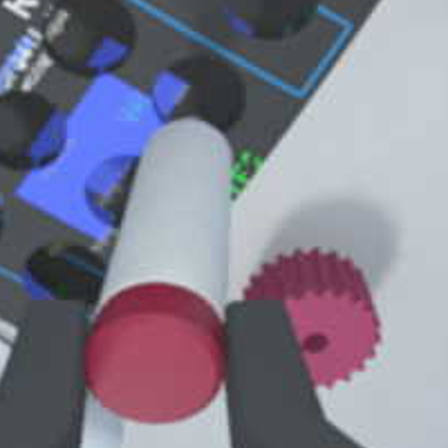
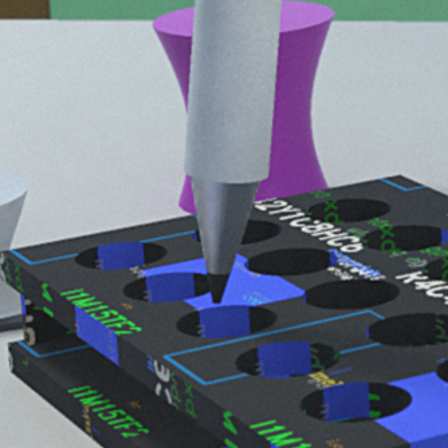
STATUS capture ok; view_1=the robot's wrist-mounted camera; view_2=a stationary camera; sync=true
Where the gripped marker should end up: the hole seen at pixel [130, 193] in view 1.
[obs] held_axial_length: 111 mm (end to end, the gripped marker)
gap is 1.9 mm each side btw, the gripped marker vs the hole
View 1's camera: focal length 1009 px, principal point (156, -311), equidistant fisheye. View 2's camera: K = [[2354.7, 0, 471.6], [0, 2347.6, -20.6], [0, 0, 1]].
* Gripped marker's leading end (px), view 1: (193, 117)
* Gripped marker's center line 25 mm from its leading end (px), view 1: (188, 154)
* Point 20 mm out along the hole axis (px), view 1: (128, 234)
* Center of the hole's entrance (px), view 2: (171, 286)
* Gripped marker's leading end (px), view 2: (216, 303)
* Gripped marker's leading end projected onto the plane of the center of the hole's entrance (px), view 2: (217, 317)
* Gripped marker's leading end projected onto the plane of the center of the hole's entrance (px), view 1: (193, 111)
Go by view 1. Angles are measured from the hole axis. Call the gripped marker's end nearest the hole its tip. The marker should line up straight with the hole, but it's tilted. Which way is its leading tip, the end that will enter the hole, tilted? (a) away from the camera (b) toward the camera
a
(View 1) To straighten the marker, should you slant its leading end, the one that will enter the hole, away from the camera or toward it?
toward
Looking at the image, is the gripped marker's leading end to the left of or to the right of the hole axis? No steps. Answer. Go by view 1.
Right
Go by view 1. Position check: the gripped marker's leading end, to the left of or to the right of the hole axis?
Right
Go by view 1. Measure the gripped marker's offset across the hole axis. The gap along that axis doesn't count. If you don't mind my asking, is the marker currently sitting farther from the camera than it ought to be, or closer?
closer
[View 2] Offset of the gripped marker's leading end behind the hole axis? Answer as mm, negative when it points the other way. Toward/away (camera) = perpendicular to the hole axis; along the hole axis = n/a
-24.8
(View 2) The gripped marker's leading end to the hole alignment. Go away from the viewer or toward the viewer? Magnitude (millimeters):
24.8 mm away
